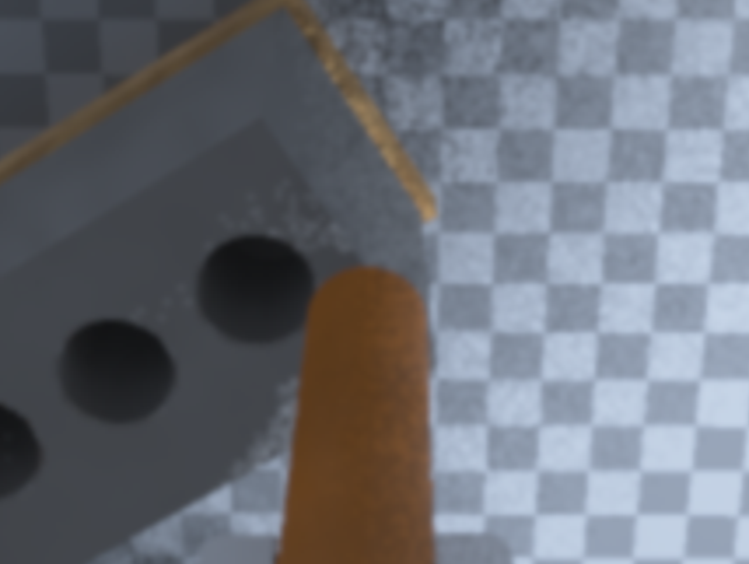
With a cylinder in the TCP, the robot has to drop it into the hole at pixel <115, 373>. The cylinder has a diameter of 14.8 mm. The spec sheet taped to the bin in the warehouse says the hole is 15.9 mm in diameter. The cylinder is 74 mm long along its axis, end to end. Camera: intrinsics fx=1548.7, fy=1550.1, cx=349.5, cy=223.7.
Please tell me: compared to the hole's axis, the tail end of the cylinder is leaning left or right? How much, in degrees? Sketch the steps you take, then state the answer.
Tip at (367, 320)
50 mm back along its center line: (356, 551)
If it were straight, that would be at (367, 551)
The difference has a component of 10.2 px left
At about 10.6 px/mm, that's 10.2 / 10.6 = 1.0 mm
Its tail end leans asin(1.0 / 50) = 1° that way, so its tip points right
Final answer: Left, 1 degree
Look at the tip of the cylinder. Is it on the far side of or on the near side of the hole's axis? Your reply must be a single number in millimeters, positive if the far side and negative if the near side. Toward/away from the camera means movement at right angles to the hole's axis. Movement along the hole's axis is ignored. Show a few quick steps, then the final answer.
Tip at (367, 320), hole at (115, 373)
Gap along the axis ≈ 12.0 mm
Pushed straight in, it lands at (367, 281)
Its miss has a component of 133.9 px to the near side
Scale that way ≈ 6.78 px/mm
Offset = 133.9 / 6.78 = 19.7 mm
Final answer: -19.7
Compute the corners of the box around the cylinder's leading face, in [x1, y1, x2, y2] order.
[308, 266, 426, 373]
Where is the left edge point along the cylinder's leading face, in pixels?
(308, 310)
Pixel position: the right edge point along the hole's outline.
(173, 383)
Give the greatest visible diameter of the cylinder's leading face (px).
119 px
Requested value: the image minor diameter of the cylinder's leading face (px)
107 px
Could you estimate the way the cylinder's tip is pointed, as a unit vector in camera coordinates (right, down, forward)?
[0.03, -0.37, 0.93]
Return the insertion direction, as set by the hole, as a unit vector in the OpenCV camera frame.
[0.01, -0.37, 0.93]
